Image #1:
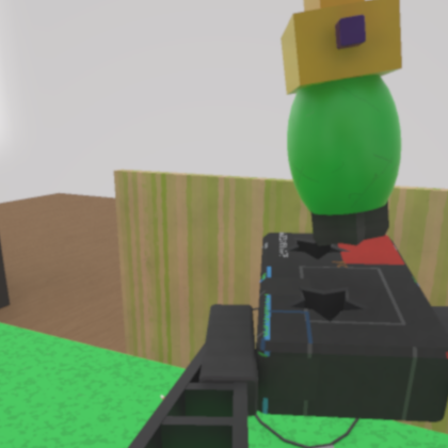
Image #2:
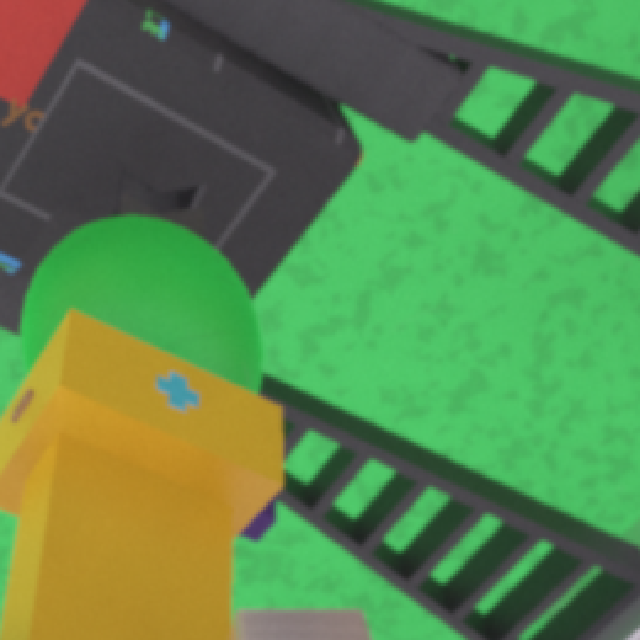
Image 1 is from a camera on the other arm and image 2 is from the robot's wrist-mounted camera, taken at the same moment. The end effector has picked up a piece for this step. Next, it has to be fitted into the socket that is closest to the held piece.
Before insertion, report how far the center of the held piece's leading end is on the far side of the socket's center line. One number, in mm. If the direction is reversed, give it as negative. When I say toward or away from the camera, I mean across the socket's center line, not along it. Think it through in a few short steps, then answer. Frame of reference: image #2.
Image #2: tip at (152, 242), socket at (148, 229)
Image #1: tip at (349, 238), socket at (326, 301)
Let g be the gap along the axis, d the offset away from image #2's camera, and s the offset to the right in image #2
s ≈ 0.1 mm
In image #2 it looks 1.5 mm out along the axis: 0.52 g + 0.85 d = 1.5
In image #1 it looks 13.5 mm out along the axis: 0.9 g - 0.35 d - 0.26 s = 13.5
Solving: g = 12.7 mm, d = -6.0 mm
Answer: -6.0
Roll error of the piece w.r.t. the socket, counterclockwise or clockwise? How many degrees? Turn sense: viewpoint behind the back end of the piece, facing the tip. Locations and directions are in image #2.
Counterclockwise, 5°
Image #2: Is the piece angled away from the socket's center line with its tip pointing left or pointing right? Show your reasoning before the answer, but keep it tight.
Tip at (152, 242)
50 mm back along its center line: (123, 557)
If it were straight, that would be at (231, 533)
The difference has a component of 110.6 px left
At about 10.97 px/mm, that's 110.6 / 10.97 = 10.1 mm
Its back end leans asin(10.1 / 50) = 12° that way, so its tip points right
Answer: Right
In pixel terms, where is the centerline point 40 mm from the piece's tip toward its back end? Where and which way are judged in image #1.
(333, 29)
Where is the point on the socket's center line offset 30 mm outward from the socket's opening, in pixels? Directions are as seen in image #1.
(338, 159)
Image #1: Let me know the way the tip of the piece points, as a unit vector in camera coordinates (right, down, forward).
[0.15, 0.94, 0.32]
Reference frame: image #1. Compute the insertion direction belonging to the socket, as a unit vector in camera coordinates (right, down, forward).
[0.01, 0.89, 0.46]
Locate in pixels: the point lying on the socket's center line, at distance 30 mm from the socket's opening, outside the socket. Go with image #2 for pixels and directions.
(185, 368)
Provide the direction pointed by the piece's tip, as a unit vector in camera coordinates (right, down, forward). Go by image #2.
[0.08, -0.74, 0.67]
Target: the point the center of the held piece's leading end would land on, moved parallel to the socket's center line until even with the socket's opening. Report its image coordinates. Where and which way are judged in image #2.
(138, 189)
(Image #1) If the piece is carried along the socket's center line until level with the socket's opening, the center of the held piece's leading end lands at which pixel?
(343, 293)
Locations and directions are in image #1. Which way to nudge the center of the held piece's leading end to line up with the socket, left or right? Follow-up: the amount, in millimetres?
Left, 3.6 mm
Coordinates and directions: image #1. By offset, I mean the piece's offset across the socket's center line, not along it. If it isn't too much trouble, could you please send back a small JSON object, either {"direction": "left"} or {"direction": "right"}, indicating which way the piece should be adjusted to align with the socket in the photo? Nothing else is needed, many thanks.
{"direction": "left"}
